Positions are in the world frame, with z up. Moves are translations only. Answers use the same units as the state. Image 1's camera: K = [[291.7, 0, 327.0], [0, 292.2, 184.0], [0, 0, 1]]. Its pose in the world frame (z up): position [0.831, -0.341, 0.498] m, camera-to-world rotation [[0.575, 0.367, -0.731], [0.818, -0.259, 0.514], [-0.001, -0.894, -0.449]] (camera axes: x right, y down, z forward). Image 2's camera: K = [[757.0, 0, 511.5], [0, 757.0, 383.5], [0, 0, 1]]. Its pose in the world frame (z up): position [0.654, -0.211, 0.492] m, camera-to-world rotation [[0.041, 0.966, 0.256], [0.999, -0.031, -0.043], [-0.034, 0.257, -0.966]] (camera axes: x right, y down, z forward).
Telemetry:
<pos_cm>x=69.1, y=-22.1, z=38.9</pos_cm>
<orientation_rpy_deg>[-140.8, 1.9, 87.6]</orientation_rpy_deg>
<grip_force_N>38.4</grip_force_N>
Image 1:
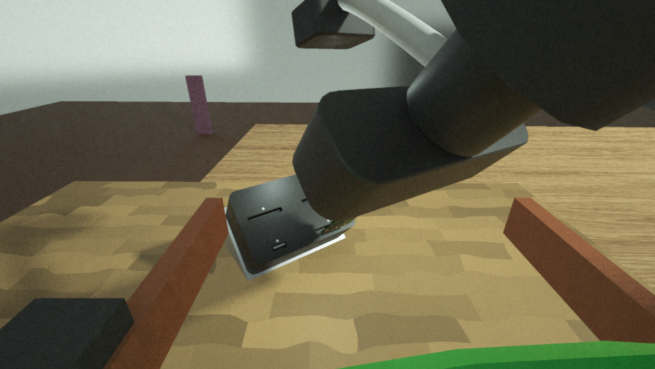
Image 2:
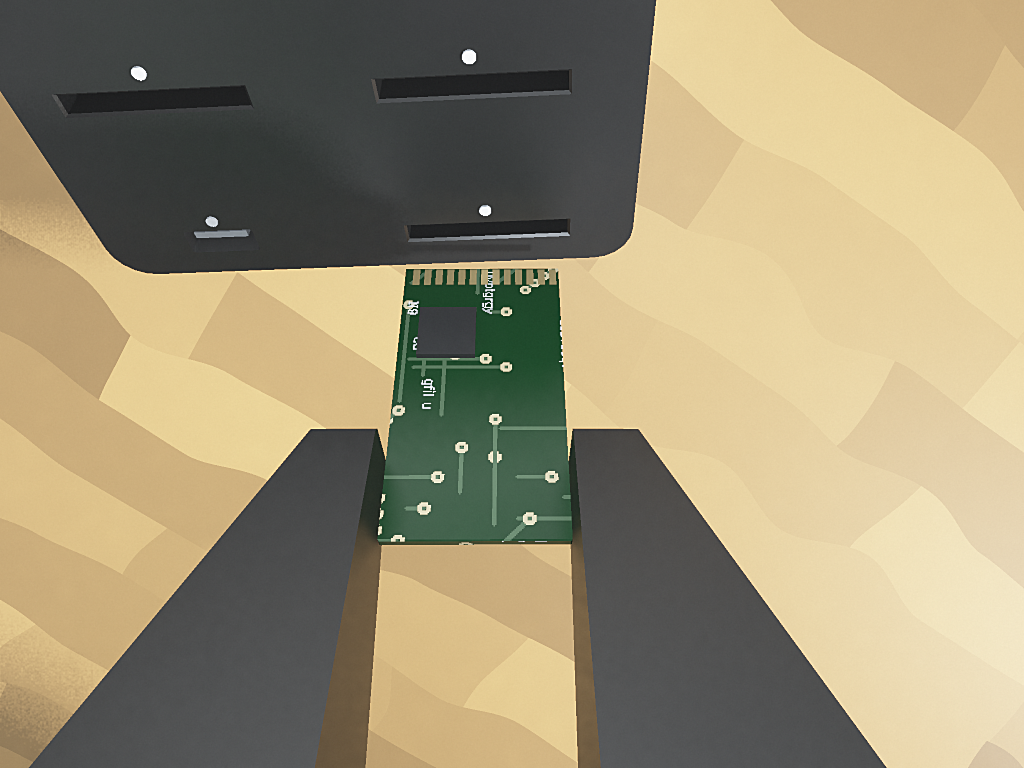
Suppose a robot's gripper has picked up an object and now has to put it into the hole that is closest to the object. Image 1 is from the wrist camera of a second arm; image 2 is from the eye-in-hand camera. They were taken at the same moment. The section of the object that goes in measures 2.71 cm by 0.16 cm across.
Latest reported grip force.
38.4 N
